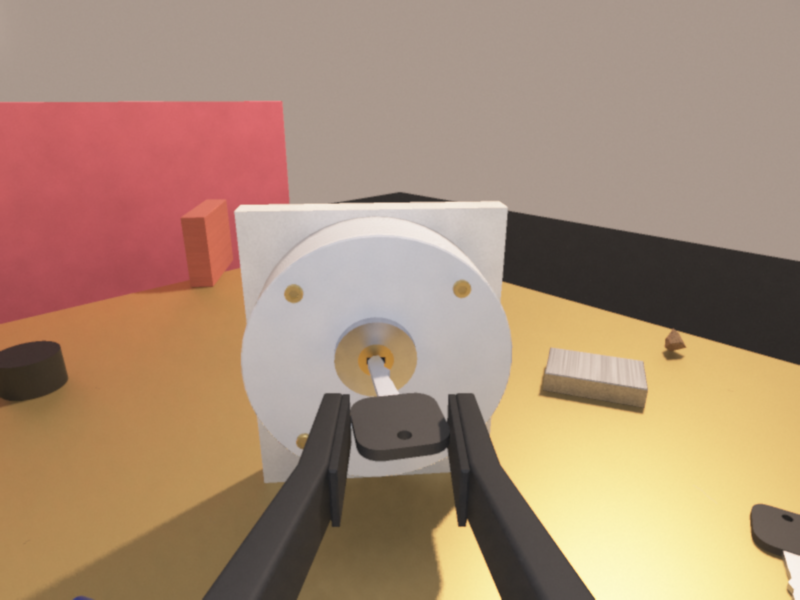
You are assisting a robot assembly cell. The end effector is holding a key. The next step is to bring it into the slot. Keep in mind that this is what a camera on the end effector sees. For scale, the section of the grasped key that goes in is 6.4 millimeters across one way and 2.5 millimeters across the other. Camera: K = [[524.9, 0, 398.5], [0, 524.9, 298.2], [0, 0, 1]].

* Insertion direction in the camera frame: [-0.09, -0.36, 0.93]
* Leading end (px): [375, 359]
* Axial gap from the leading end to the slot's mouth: 2.3 mm
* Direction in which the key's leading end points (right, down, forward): [-0.20, -0.35, 0.91]

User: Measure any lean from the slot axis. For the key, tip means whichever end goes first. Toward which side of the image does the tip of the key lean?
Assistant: Left

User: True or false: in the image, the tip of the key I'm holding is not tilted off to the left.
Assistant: False
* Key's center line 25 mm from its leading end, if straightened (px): [380, 398]
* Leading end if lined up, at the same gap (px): [376, 363]
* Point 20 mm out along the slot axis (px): [379, 390]
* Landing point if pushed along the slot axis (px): [375, 355]

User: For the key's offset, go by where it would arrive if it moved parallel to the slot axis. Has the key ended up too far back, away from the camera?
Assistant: No
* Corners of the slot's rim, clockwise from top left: [366, 357], [385, 356], [385, 363], [366, 364]
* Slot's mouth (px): [376, 360]
